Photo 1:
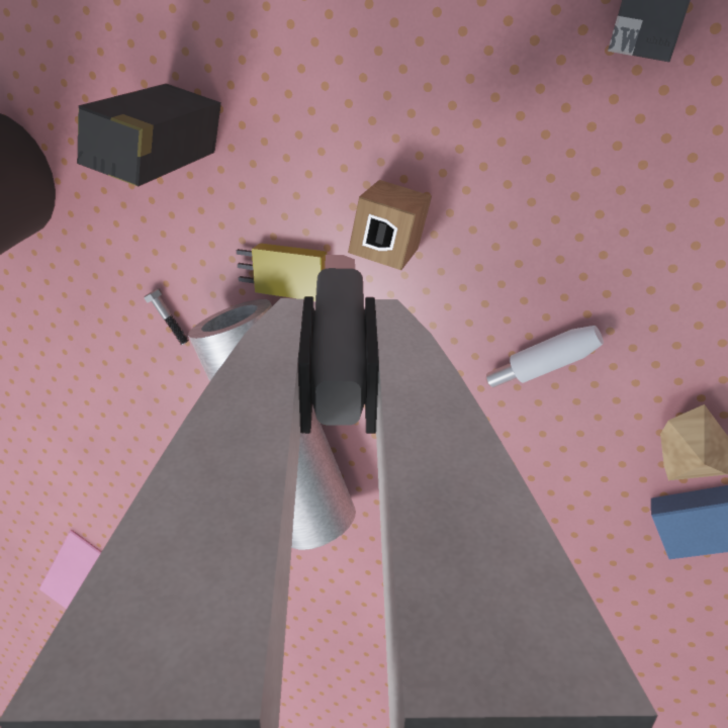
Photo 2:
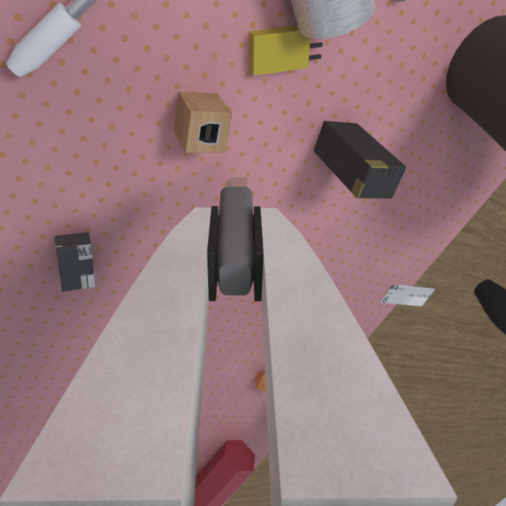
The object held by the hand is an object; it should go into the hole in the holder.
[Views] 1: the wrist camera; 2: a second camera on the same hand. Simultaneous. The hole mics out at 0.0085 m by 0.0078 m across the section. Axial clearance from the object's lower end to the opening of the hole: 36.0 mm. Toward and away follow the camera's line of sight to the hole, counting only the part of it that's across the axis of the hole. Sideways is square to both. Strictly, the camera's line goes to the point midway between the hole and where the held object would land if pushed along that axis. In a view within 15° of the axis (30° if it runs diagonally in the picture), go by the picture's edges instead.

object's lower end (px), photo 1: (340, 268)
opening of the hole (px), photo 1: (380, 234)
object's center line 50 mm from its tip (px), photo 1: (338, 390)
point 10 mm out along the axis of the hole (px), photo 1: (369, 245)
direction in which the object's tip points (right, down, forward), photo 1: [-0.02, -0.57, 0.82]
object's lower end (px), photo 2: (236, 186)
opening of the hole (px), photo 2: (208, 133)
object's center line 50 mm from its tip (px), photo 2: (235, 271)
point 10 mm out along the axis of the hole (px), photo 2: (216, 145)
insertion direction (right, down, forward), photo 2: [-0.36, -0.62, 0.70]
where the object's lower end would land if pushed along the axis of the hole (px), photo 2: (207, 140)
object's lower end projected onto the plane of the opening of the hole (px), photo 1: (382, 225)
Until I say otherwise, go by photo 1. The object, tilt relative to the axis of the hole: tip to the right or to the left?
left
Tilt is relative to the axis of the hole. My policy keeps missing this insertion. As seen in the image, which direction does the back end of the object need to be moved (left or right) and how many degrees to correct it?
Left, 19.6 degrees
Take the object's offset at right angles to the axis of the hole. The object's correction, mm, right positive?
-0.8 mm
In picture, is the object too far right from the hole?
Yes
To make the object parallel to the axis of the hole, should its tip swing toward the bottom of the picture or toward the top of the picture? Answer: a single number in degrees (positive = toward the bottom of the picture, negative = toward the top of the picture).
6.4
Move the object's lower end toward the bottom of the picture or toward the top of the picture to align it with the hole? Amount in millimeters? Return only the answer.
down, 2.9 mm
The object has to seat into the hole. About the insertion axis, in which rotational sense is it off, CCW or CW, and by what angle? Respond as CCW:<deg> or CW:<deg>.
CCW:9.7
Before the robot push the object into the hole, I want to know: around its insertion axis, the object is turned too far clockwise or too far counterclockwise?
Too far counterclockwise
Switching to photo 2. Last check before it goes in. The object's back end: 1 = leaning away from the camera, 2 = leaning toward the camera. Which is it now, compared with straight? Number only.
2
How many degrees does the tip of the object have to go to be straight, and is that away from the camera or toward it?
14.7°, toward the camera
